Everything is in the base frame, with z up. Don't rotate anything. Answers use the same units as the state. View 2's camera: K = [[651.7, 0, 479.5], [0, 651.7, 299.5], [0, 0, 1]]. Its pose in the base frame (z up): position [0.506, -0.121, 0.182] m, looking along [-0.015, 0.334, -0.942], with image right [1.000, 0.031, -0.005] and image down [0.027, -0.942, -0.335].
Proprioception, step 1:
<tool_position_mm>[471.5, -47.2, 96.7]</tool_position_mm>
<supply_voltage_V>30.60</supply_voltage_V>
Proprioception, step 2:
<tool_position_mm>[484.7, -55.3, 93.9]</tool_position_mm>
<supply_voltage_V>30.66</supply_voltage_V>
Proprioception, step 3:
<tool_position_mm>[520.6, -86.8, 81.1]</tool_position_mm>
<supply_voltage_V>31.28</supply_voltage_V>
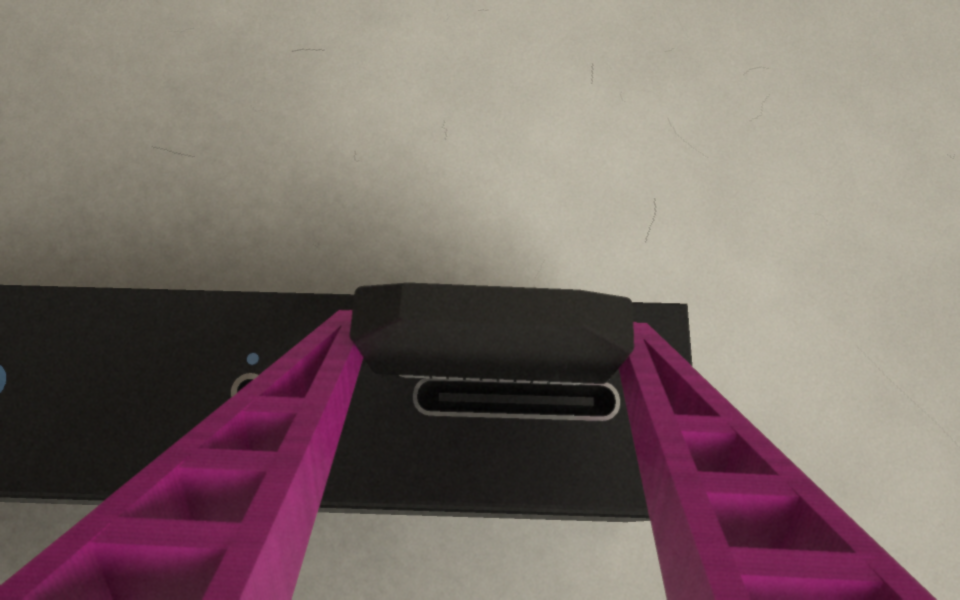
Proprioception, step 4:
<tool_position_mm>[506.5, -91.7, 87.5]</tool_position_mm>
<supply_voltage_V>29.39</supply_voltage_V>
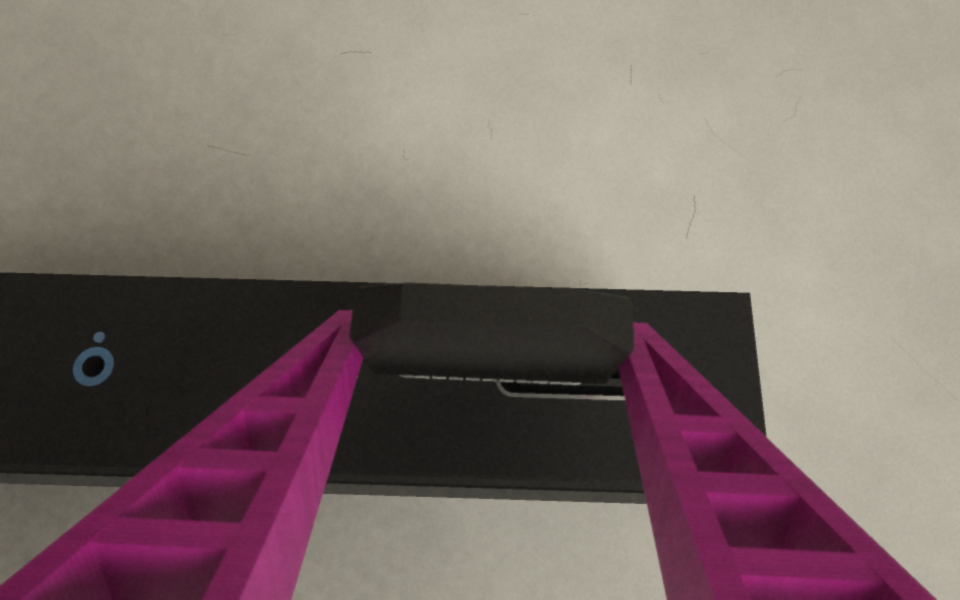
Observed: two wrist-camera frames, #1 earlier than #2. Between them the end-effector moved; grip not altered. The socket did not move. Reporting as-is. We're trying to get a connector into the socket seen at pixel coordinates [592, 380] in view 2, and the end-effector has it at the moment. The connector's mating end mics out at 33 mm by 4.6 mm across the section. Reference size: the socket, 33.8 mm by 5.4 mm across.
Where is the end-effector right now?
[506.5, -91.7, 87.5]
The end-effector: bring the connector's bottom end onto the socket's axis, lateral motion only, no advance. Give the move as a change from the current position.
[18.7, 0.0, 0.0]
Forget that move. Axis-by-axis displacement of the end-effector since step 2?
[21.8, -36.4, -6.4]
